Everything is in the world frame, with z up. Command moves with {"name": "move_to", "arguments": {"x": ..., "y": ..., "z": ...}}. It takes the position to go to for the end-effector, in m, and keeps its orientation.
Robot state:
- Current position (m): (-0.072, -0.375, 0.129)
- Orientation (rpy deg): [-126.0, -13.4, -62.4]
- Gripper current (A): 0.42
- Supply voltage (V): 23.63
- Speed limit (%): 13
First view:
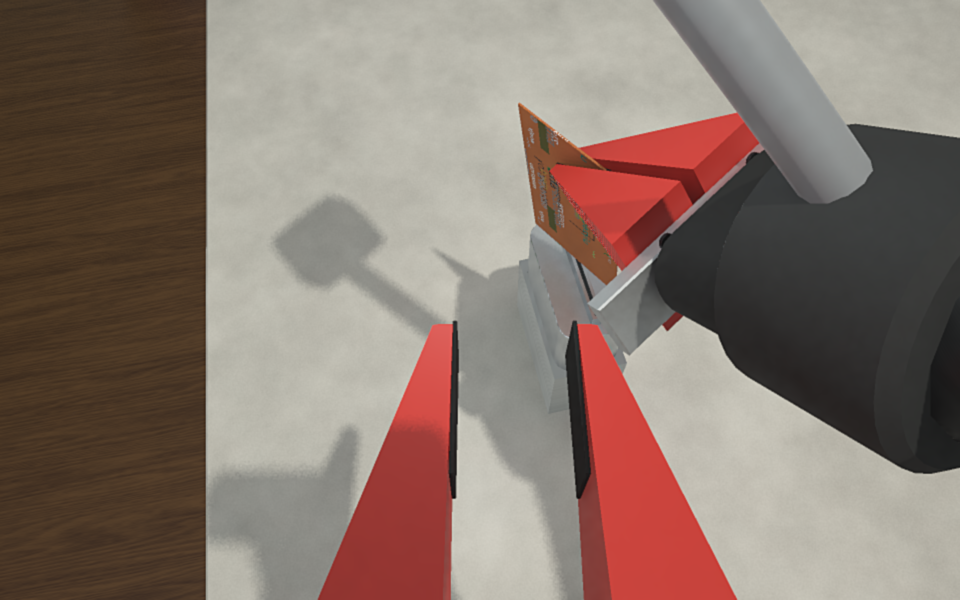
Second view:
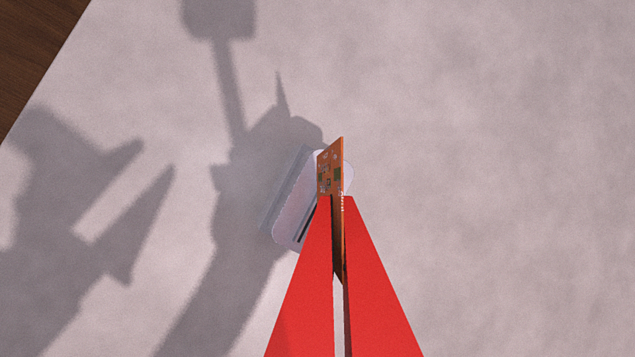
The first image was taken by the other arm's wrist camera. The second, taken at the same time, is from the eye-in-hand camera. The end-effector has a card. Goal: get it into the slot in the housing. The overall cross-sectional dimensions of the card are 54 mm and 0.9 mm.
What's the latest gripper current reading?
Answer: 0.42 A
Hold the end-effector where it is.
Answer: {"name": "move_to", "arguments": {"x": -0.072, "y": -0.375, "z": 0.129}}
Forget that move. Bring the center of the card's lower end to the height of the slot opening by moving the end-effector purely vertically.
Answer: {"name": "move_to", "arguments": {"x": -0.072, "y": -0.375, "z": 0.122}}
